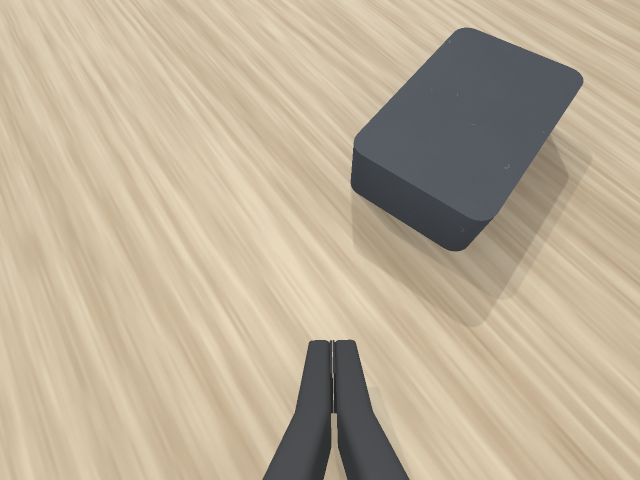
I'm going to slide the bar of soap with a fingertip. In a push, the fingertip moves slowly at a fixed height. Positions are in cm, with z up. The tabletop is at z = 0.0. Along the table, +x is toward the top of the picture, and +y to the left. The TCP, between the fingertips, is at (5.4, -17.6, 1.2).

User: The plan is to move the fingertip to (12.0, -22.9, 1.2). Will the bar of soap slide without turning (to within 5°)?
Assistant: No

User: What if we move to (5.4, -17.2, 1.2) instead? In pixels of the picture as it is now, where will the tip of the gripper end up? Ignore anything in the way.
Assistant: (320, 359)

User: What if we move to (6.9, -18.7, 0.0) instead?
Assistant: (360, 318)
